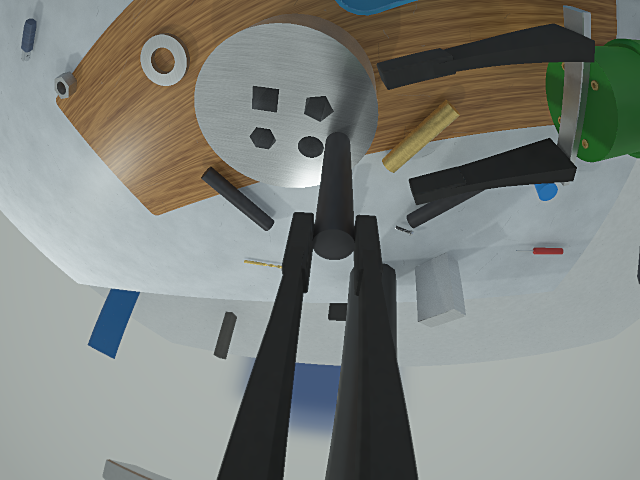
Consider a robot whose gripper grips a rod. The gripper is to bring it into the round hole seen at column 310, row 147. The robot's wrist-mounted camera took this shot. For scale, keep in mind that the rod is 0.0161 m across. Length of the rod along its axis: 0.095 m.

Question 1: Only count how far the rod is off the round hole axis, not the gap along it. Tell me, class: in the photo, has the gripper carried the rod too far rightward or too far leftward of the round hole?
It has carried it too far rightward.
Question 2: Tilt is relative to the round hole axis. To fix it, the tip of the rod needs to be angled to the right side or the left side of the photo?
It needs to be angled to the right side.
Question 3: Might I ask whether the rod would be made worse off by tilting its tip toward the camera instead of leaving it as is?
No
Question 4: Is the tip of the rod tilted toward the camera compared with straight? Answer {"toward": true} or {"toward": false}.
{"toward": false}
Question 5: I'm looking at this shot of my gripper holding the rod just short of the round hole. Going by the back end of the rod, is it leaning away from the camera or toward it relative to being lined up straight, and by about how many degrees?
Toward the camera, 10°
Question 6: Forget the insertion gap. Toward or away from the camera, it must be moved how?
Away from the camera
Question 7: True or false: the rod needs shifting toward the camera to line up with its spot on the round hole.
False
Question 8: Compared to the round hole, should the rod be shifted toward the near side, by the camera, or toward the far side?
Toward the far side, 9.7 mm.
